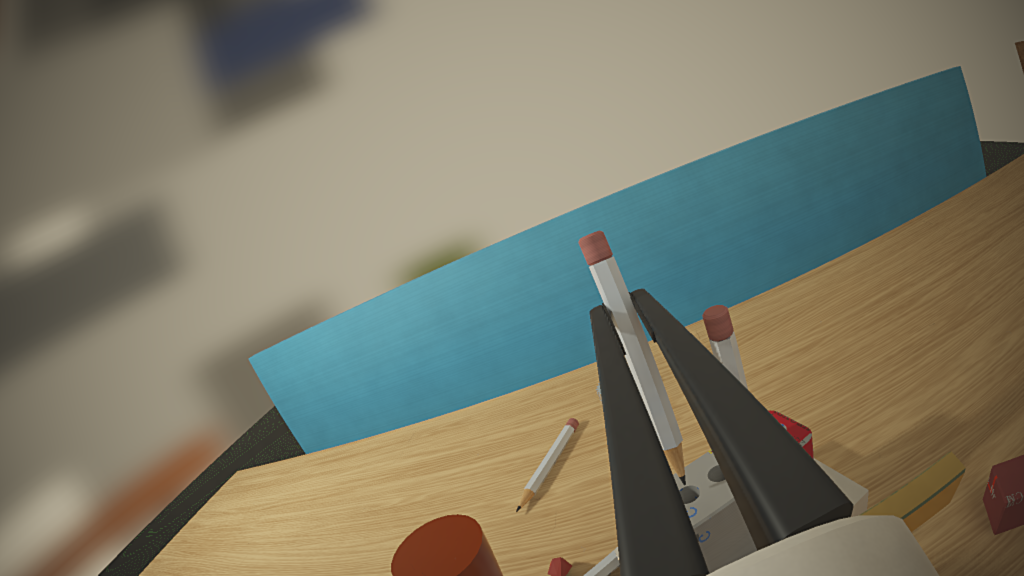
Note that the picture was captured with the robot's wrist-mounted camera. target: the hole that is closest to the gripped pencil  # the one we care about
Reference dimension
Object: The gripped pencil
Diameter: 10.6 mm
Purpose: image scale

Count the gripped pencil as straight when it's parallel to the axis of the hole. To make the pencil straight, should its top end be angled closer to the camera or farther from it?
It should be angled closer to the camera.
